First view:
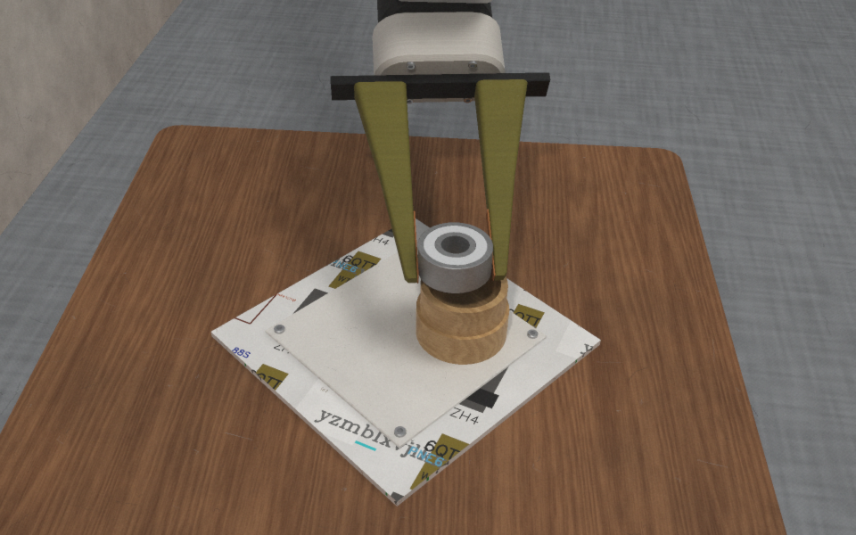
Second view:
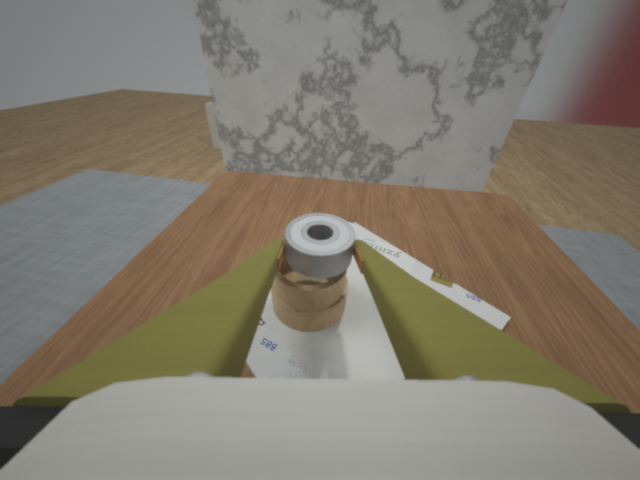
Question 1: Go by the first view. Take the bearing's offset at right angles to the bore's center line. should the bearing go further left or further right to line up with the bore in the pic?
further right

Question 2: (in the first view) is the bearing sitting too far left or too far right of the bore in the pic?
too far left

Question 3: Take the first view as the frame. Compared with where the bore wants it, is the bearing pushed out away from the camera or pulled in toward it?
Pushed out
